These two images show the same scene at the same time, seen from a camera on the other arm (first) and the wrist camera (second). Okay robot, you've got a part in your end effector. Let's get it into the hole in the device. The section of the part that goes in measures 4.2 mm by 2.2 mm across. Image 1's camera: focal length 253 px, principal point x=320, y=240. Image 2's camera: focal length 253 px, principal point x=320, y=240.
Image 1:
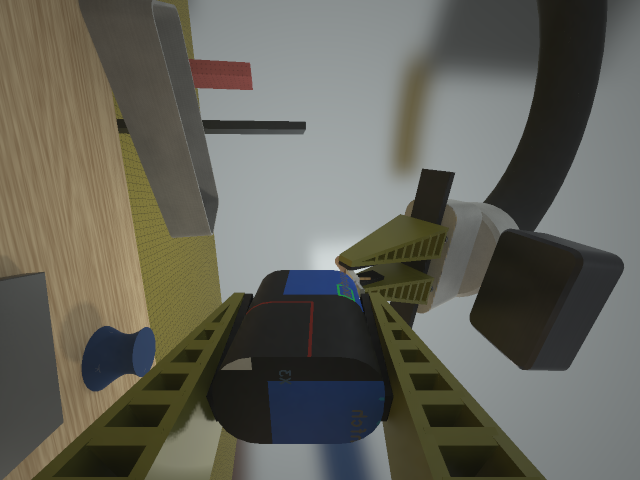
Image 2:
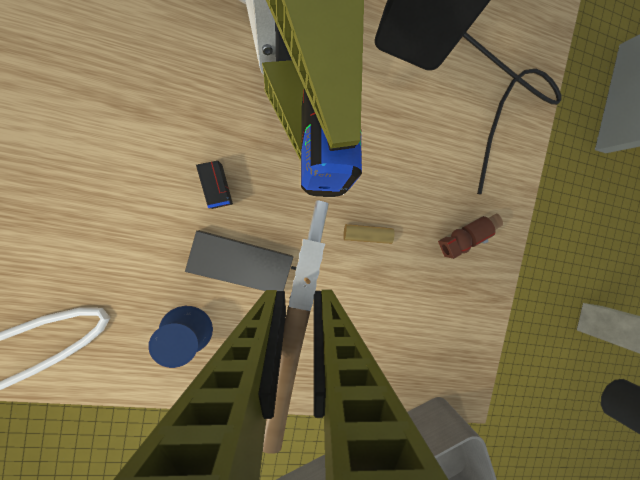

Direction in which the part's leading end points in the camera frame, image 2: [0.21, -0.97, 0.10]

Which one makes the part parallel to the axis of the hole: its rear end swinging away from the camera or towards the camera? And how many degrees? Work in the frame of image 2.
Towards, 1 deg
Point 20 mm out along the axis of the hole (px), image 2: x=324, y=237

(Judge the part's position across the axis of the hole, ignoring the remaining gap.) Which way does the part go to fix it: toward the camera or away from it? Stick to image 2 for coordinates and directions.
Away from the camera, 22.2 mm.

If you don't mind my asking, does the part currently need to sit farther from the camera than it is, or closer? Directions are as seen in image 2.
farther
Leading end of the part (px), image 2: x=322, y=202
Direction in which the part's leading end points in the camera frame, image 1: [0.06, 0.10, -0.99]

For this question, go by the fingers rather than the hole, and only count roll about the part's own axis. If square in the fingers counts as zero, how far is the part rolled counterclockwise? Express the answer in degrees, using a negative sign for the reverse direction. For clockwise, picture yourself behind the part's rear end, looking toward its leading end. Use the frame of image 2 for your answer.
-6
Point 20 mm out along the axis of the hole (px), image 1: x=306, y=274
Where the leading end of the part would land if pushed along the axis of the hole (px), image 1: x=368, y=312

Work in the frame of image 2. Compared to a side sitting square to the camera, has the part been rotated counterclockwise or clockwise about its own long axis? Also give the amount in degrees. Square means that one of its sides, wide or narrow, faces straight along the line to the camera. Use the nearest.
Can't tell exactly from this view: probably between 26 deg clockwise and 8 deg counterclockwise. A closer look or another angle would help.
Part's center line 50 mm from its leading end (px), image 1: x=343, y=267
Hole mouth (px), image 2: x=324, y=187
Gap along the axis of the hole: 12.3 mm
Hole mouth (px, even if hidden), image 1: x=303, y=300
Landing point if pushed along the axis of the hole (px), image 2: x=322, y=163
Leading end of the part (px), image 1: x=362, y=294
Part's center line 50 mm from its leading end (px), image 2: x=285, y=372

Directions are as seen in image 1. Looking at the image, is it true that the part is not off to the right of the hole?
No
